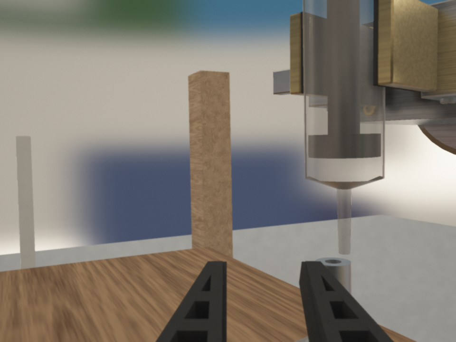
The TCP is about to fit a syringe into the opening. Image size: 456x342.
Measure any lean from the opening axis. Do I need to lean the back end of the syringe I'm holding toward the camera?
No.

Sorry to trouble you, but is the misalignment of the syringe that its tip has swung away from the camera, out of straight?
Yes
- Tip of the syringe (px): x=344, y=253
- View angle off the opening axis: 76°
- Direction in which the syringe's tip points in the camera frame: [0.03, 1.00, 0.08]
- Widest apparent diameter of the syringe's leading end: 12 px
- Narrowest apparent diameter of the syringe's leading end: 3 px
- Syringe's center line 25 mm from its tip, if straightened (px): x=343, y=162

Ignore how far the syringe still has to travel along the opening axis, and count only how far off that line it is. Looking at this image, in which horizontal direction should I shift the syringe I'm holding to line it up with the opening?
To the left.

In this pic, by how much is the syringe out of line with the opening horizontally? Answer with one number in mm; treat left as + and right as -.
-3.1 mm
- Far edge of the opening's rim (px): x=333, y=259
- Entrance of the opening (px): x=333, y=261
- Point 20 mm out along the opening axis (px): x=332, y=190
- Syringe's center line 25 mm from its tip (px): x=343, y=162
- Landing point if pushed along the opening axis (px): x=344, y=264
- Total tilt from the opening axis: 2°
